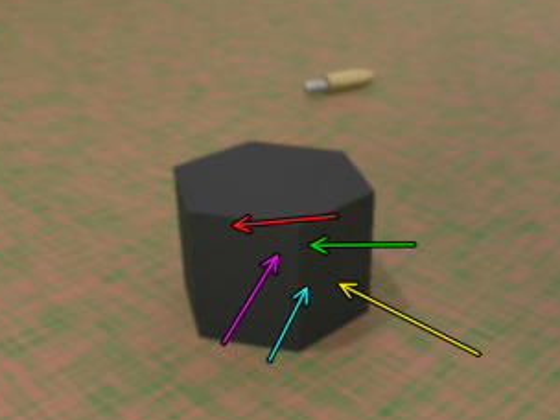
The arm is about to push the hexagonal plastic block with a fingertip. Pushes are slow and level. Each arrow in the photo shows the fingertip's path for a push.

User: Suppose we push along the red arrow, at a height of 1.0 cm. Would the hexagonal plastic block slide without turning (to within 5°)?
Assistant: No.
